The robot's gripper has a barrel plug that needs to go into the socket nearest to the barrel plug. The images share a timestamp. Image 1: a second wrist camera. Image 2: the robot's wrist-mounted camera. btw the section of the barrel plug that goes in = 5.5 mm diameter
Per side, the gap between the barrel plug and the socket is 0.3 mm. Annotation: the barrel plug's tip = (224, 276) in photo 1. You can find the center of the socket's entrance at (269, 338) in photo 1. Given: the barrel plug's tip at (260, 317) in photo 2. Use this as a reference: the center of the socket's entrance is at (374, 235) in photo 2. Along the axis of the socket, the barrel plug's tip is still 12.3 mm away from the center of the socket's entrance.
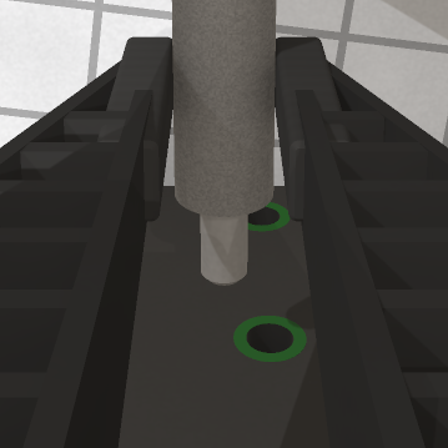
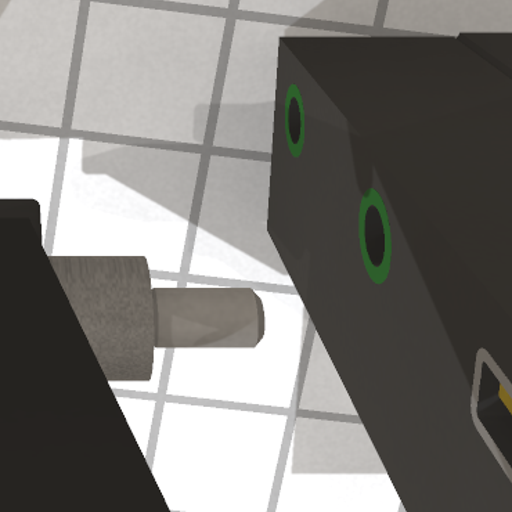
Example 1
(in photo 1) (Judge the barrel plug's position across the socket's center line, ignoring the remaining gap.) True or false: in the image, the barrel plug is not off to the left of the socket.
False

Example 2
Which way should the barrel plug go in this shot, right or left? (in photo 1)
It should go right.

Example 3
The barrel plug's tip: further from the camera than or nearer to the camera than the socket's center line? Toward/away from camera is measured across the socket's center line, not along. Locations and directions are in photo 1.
Nearer

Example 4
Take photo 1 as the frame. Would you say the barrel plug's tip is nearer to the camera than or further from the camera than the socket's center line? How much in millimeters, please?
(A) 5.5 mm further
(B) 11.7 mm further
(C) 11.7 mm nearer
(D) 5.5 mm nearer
D
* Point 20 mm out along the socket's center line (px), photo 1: (271, 195)
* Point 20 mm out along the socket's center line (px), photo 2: (174, 235)
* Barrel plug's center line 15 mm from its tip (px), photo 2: (104, 317)
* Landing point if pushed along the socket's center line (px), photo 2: (388, 317)
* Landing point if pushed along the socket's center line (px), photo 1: (224, 365)

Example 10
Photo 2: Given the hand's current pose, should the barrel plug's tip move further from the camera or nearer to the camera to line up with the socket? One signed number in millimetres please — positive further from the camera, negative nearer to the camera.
+1.7

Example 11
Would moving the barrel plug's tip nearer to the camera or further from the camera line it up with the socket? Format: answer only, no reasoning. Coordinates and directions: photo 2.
Further

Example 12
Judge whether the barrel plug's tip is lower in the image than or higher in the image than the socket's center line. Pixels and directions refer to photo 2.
Lower
